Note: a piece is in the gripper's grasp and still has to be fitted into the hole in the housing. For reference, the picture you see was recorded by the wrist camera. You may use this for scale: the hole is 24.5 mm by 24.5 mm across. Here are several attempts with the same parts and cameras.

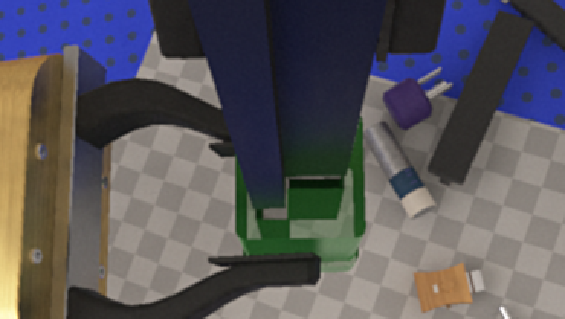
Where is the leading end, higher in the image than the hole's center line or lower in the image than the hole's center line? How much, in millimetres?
0.0 mm
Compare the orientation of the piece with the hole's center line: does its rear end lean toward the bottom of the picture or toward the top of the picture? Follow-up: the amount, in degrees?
0 deg
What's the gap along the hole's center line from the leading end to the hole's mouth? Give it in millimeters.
Hard to tell when looking along the axis: roughly 0 to 14 mm. A side view would settle it.

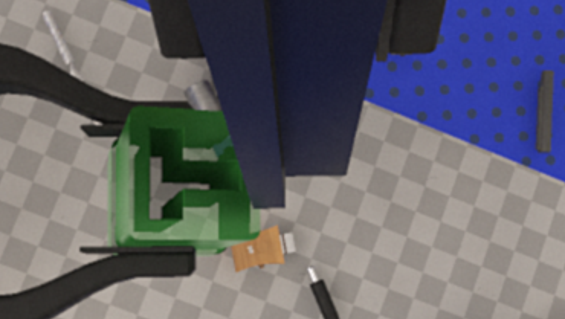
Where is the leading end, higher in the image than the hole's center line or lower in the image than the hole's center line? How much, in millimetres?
higher, 1.5 mm
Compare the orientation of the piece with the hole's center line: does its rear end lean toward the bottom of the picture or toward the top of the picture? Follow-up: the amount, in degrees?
up, 6 deg
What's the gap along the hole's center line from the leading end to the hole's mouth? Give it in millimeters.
Hard to tell when looking along the axis: roughly 0 to 18 mm. A side view would settle it.

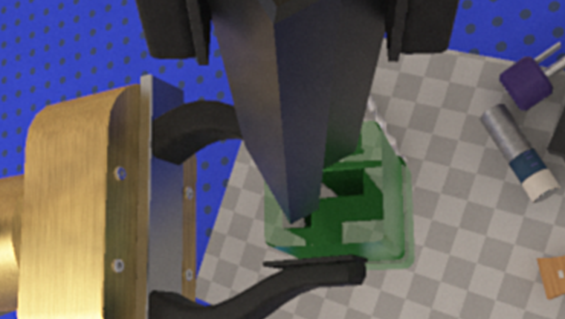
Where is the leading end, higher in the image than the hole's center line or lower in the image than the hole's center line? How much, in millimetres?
0.0 mm
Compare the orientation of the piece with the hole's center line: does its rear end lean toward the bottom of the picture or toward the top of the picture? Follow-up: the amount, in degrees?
up, 1 deg
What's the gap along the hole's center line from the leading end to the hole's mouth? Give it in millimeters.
24.6 mm

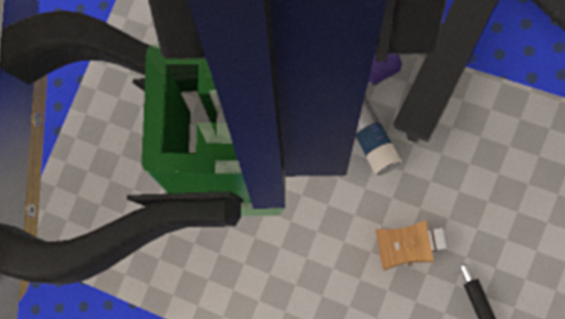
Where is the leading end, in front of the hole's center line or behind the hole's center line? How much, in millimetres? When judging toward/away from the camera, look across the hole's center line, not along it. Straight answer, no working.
in front, 21.0 mm
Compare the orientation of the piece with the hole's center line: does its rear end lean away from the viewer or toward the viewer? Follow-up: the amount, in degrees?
away, 3 deg
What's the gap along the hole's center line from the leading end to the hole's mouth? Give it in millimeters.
2.0 mm
